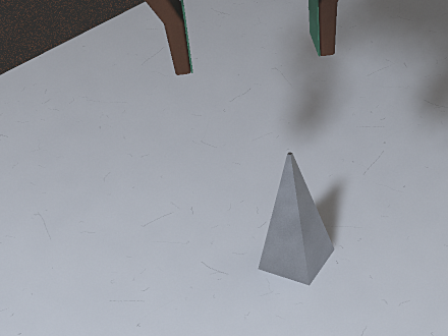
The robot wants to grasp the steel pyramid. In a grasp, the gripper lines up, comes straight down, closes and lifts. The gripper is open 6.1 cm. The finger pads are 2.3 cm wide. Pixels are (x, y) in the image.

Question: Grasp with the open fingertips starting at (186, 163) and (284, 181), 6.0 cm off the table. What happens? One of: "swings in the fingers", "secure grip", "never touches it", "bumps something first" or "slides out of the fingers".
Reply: bumps something first
